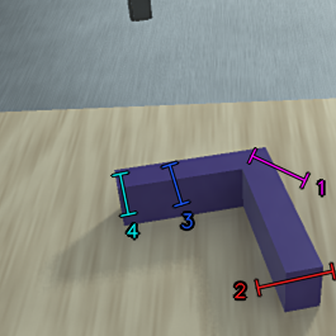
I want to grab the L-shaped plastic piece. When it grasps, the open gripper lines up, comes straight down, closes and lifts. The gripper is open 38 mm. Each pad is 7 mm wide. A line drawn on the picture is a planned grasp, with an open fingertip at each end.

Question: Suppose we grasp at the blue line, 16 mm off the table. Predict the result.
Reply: It's held firmly, and lifts cleanly.
